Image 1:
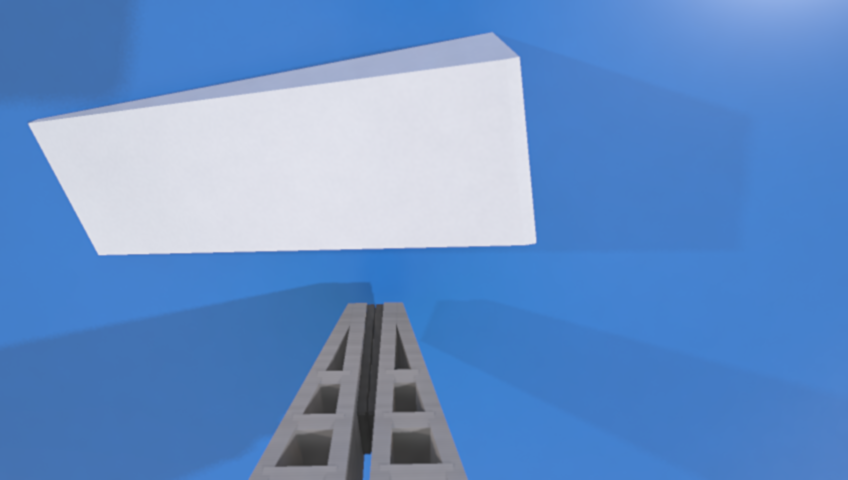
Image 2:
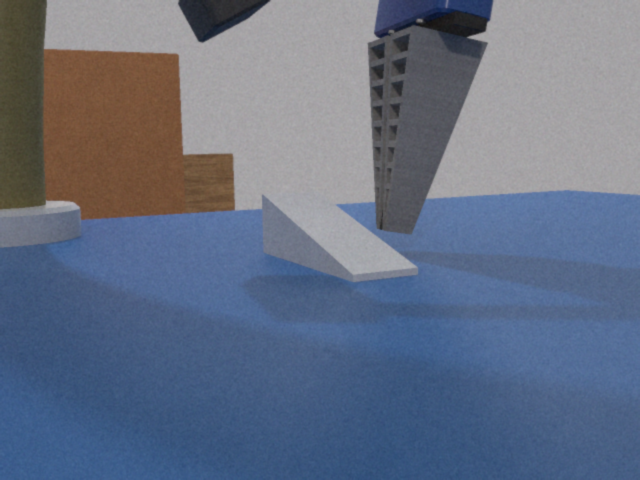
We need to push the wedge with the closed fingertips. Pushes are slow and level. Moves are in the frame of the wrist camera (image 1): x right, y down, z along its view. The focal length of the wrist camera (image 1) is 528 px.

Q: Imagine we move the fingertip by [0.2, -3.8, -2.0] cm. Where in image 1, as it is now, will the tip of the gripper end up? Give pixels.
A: [378, 145]

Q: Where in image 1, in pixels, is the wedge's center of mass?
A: [333, 155]

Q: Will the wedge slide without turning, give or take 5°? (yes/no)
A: no
